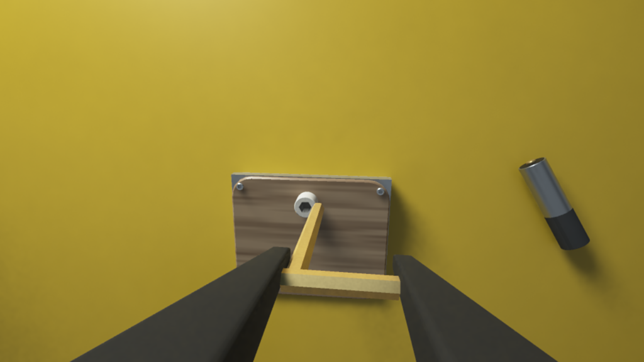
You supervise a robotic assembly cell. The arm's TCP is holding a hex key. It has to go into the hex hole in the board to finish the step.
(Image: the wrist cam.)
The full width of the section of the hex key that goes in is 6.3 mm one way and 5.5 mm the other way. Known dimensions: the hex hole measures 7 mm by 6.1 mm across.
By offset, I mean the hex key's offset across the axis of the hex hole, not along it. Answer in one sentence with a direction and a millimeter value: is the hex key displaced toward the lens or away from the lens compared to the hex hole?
It is displaced 5 mm toward the lens.

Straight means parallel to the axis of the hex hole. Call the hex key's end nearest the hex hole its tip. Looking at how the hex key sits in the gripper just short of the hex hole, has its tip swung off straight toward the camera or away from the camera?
Its tip has swung 6° away from the camera.

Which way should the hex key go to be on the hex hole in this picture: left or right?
left

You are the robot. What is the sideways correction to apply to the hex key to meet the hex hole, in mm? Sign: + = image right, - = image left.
-6 mm

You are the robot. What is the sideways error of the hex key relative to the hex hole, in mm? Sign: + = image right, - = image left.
+6 mm
